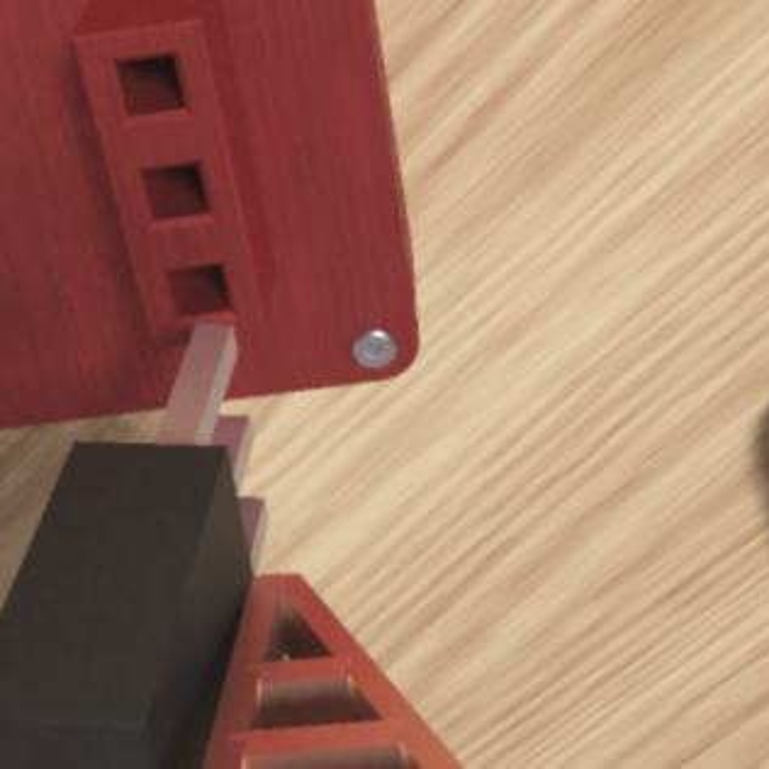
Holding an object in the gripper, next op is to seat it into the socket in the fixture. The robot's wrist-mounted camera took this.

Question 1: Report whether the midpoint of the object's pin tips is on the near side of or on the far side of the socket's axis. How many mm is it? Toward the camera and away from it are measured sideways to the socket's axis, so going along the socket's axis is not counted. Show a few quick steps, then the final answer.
Tip at (234,427), socket at (174,196)
Gap along the axis ≈ 9.6 mm
Pushed straight in, it lands at (242,371)
Its miss has a component of 160.7 px to the far side
Scale that way ≈ 8.09 px/mm
Offset = 160.7 / 8.09 = 19.9 mm
=> Far side, 19.9 mm
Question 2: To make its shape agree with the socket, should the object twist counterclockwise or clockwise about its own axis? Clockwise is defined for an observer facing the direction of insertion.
Counterclockwise
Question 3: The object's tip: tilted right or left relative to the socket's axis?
Right
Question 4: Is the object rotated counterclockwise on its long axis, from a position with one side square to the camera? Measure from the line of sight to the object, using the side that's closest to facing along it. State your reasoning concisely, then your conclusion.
Across its tip, its midline runs from (217,426) to (251,427)
Square to the camera, that would run from (217,422) to (251,432)
So it's rolled about 20° counterclockwise
=> Yes
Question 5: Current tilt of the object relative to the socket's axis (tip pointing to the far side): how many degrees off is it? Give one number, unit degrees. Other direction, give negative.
-9
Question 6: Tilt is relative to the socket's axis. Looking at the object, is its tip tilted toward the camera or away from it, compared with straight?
toward
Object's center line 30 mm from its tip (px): (156,694)
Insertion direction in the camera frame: [-0.02, -0.42, 0.91]
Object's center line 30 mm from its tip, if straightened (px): (203,663)
